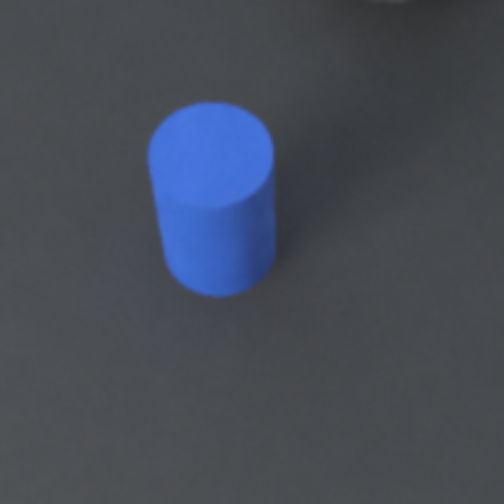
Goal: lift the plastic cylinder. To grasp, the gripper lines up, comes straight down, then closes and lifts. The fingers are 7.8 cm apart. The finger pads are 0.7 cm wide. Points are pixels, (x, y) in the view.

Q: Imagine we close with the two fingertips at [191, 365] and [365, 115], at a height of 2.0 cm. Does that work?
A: No
